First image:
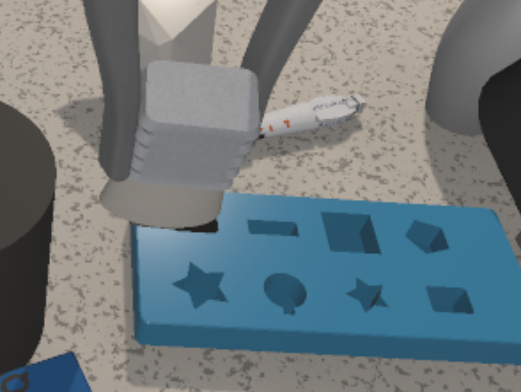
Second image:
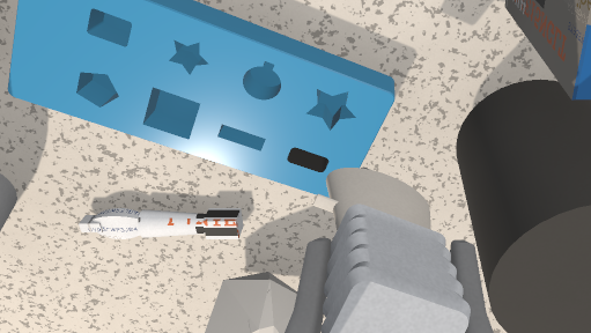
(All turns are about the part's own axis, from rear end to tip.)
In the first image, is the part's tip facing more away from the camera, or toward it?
away
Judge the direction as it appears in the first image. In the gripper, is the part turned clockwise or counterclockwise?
clockwise
